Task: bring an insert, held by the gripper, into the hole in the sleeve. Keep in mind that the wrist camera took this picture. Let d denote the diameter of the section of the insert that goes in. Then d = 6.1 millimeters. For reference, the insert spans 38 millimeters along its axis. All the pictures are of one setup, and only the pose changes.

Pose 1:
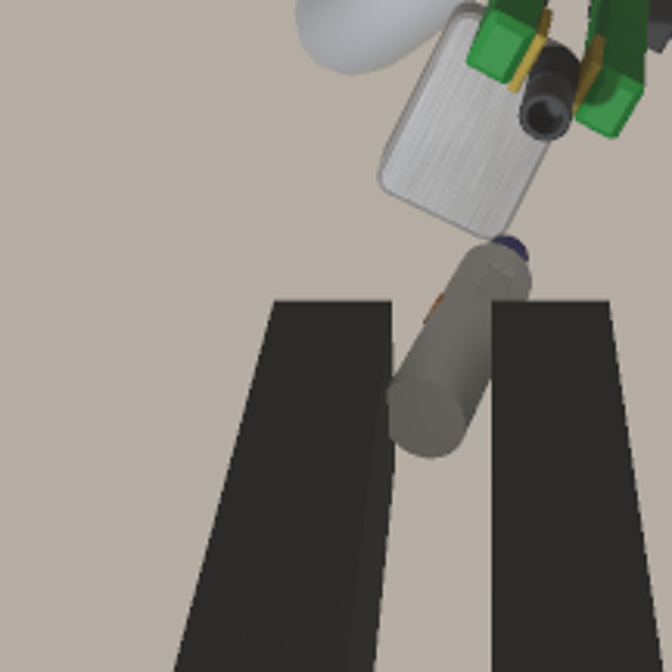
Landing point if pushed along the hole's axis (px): (537, 119)

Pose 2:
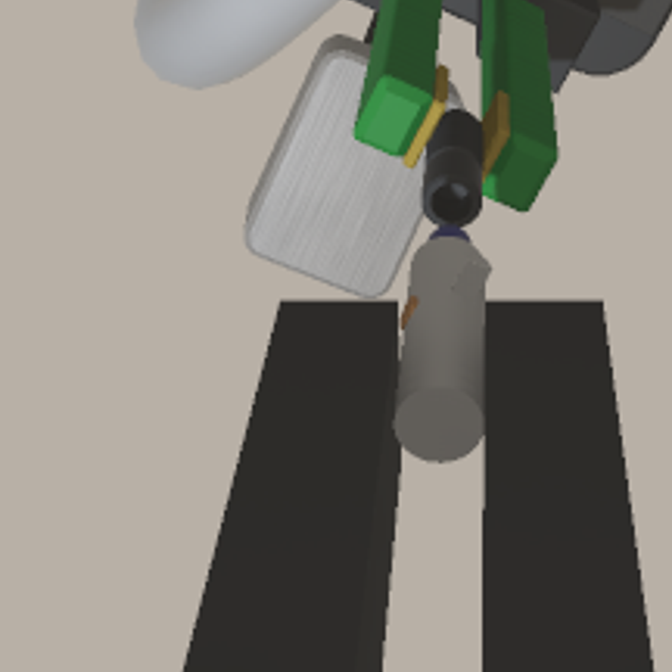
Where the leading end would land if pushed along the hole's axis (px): (451, 203)

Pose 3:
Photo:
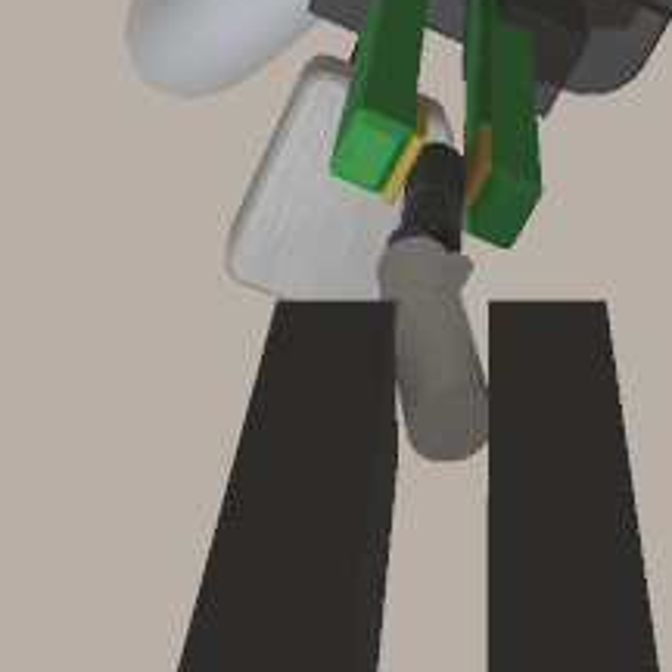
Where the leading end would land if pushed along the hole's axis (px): (409, 231)

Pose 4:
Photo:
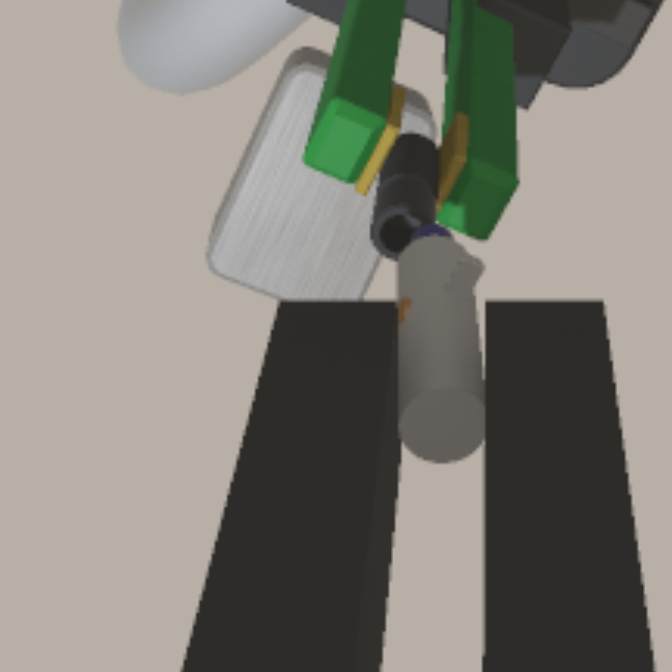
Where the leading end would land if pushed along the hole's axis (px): (432, 239)

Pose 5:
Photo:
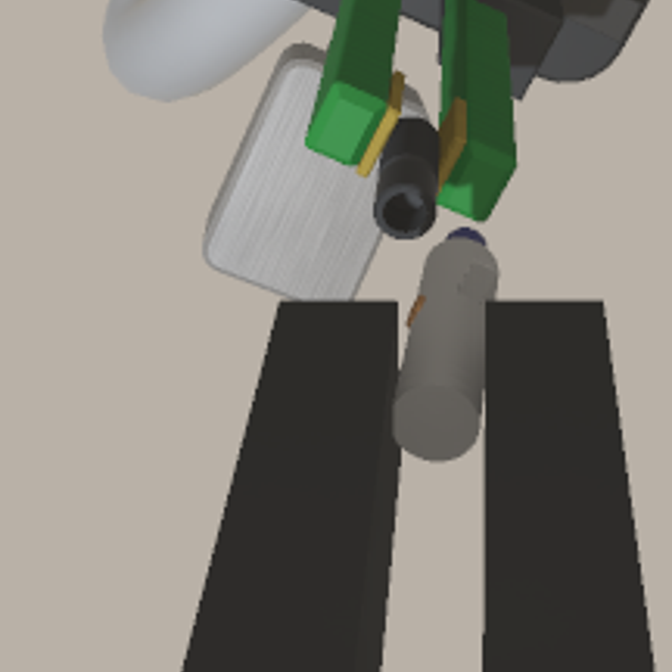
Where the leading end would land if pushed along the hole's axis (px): (465, 227)

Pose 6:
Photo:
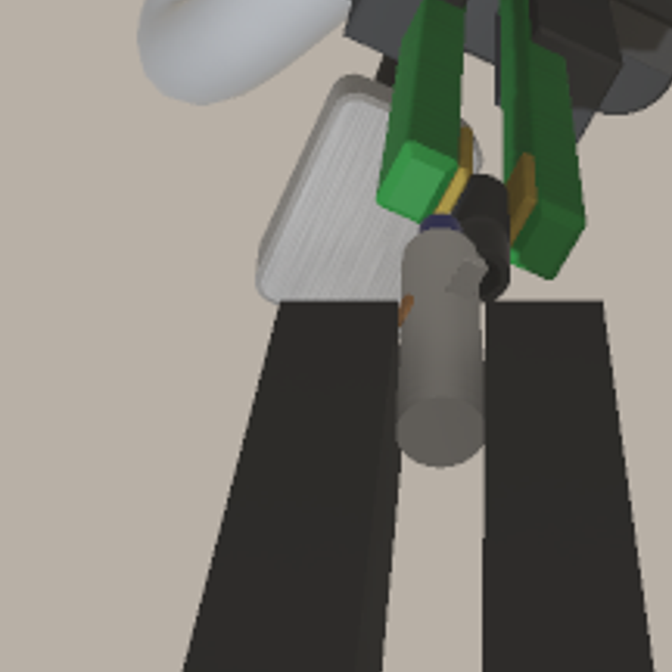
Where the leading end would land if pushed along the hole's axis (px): (440, 219)

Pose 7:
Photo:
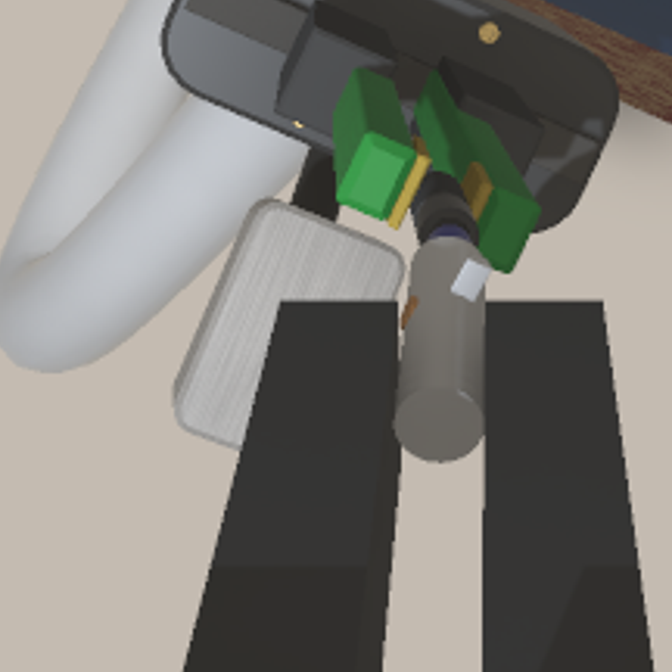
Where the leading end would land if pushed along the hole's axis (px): (442, 221)

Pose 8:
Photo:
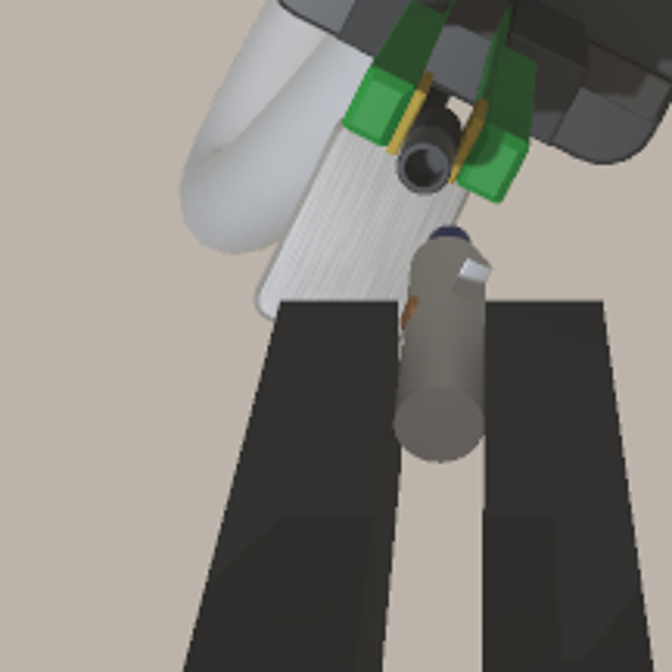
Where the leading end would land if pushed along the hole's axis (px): (464, 176)
